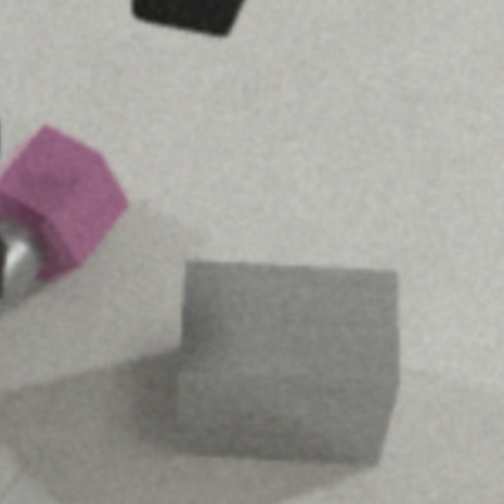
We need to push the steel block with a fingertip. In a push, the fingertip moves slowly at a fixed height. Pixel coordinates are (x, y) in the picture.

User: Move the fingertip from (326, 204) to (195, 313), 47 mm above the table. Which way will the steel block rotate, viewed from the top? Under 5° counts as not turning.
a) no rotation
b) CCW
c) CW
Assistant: b
